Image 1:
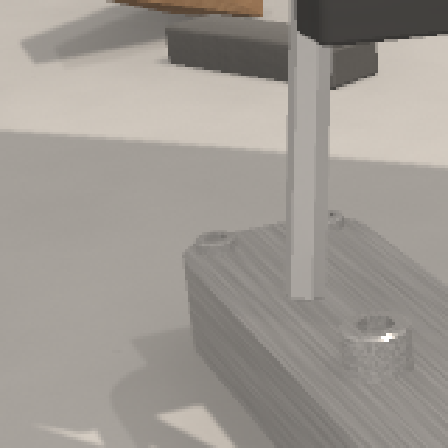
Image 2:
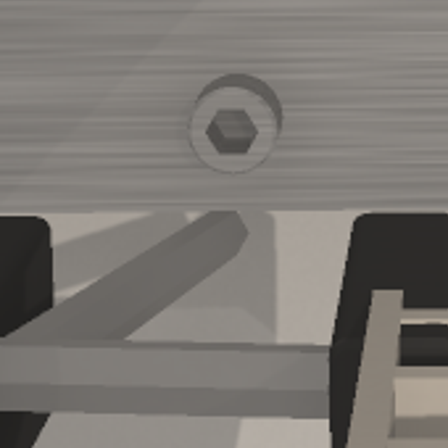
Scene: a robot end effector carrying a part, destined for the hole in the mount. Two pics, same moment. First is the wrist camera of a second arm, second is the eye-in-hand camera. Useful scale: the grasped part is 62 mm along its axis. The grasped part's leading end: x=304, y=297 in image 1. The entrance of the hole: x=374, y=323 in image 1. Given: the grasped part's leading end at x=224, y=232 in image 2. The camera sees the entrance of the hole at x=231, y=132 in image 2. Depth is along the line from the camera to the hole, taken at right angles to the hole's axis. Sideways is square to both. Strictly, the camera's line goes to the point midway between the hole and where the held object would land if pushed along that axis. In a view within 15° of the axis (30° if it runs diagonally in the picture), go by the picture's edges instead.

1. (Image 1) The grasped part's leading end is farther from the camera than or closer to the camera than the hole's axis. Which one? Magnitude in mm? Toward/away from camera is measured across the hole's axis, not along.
Closer, 2.5 mm
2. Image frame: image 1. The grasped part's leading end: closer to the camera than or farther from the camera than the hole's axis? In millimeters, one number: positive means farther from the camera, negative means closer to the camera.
-2.5
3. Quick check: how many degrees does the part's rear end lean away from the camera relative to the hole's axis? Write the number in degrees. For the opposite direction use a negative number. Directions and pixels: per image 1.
9
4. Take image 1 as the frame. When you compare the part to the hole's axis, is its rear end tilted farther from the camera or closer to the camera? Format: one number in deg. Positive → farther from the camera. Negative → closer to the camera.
9
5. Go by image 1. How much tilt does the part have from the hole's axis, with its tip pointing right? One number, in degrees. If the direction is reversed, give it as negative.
-6
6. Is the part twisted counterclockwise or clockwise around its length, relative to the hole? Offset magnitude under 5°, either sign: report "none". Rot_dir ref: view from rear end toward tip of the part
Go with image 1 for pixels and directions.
none
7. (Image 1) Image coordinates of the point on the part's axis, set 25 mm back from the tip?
x=309, y=84
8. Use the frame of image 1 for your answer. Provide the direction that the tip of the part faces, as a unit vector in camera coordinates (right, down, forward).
[-0.06, 0.98, 0.19]
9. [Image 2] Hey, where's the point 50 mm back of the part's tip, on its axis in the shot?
x=62, y=342
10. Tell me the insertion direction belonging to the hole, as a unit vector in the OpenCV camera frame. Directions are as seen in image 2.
[-0.01, -0.18, 0.98]
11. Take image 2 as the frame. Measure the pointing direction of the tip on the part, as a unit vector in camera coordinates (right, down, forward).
[0.10, -0.02, 0.99]
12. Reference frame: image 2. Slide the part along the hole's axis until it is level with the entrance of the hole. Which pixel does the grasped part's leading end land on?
x=231, y=215
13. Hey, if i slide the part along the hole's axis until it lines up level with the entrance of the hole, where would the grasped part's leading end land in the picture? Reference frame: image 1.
x=308, y=338
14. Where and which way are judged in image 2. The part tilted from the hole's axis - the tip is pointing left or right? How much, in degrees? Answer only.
Right, 9°
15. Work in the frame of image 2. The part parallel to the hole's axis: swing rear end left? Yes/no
No
